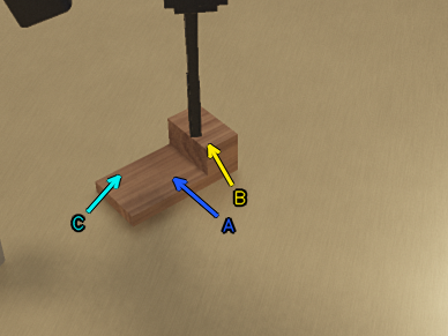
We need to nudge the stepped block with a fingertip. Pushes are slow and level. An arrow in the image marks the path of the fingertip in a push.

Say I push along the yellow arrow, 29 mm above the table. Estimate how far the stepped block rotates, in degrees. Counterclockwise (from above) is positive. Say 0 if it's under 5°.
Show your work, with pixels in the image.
The push goes from [231, 184] to [209, 146].
In the image, it goes mostly up.
The center of mass is at [182, 159]. Projected to the push's height, it's at [181, 144].
The push's line passes right of the center of mass.
Pushing up, right of the center of mass, turns it counterclockwise.
Answer: 15
